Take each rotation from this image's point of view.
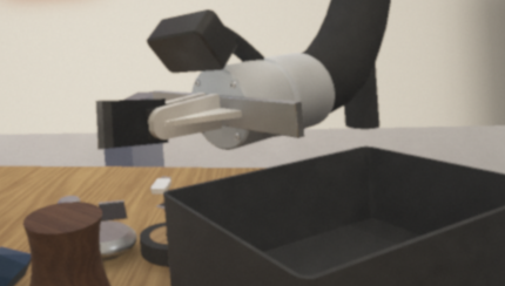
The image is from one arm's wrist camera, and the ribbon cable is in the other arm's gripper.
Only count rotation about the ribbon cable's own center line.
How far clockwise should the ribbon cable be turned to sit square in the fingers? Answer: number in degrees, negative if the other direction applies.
8
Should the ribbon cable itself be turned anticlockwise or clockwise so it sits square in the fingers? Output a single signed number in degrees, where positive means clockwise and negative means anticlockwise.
8
